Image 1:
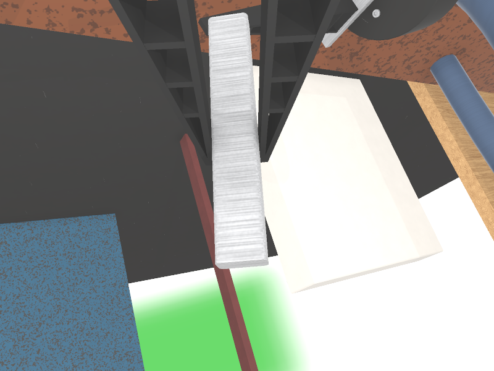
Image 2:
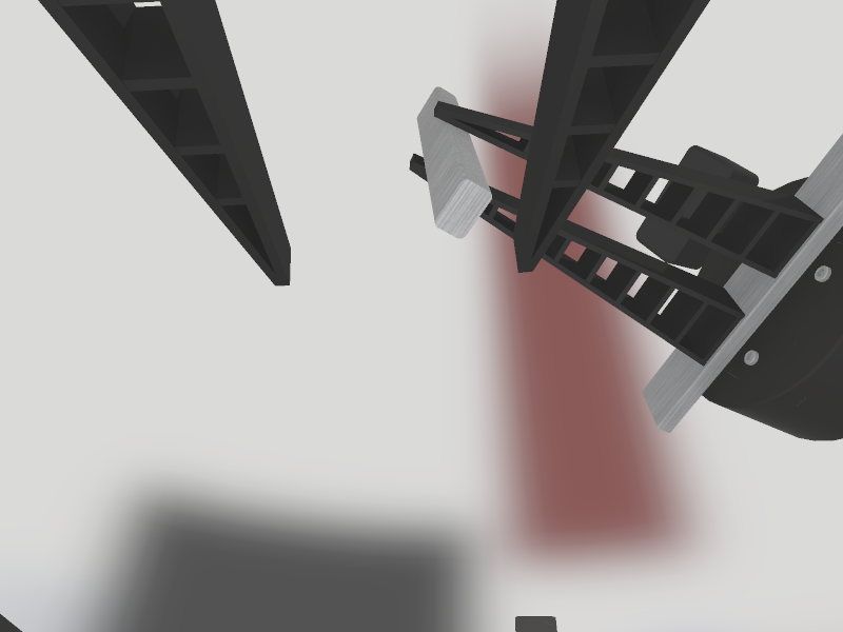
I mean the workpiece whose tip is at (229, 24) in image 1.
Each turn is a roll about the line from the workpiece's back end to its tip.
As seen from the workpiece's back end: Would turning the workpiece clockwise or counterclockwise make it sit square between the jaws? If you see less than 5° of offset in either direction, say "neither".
clockwise
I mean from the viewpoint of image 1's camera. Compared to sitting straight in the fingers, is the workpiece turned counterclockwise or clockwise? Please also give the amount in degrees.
7° counterclockwise
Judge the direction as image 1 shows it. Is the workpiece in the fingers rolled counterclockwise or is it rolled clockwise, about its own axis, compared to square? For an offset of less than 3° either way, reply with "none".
counterclockwise
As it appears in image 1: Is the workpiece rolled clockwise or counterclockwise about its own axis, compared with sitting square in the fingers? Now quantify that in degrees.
7° counterclockwise
